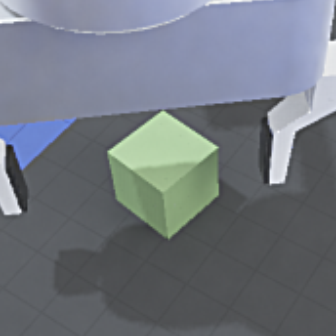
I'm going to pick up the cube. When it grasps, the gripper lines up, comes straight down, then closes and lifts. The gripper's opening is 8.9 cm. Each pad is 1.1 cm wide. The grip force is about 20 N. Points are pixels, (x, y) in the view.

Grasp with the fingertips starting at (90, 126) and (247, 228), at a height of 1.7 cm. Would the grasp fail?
No.
